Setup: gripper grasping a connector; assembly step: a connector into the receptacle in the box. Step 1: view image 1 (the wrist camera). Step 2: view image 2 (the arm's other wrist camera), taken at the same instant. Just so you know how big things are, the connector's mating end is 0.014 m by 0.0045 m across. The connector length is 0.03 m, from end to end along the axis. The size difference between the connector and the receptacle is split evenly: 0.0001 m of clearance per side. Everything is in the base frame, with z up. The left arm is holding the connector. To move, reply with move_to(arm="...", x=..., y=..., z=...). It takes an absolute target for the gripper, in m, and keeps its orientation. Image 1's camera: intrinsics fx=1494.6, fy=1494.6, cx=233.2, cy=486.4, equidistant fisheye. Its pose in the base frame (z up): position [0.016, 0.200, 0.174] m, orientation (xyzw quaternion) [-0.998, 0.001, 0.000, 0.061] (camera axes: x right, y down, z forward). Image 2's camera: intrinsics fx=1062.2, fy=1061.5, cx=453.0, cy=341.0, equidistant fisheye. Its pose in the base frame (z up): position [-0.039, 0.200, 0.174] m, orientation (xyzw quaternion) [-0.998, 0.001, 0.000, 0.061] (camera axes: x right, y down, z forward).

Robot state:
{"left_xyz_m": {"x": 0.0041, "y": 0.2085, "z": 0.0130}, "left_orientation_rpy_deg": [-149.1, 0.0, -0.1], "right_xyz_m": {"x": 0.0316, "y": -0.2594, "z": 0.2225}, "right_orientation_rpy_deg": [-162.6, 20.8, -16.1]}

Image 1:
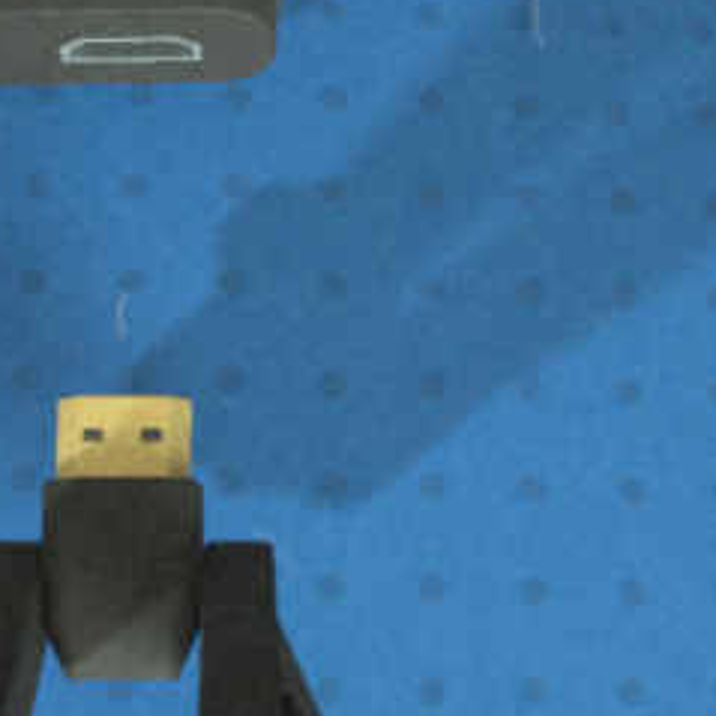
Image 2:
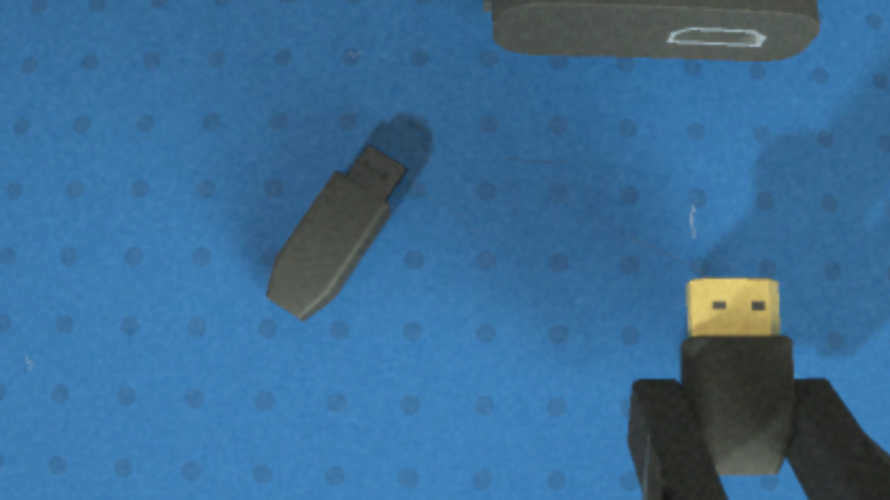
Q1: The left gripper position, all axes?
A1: {"x": 0.0041, "y": 0.2085, "z": 0.0130}
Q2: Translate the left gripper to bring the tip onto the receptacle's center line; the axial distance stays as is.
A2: move_to(arm="left", x=0.0041, y=0.2085, z=0.0129)
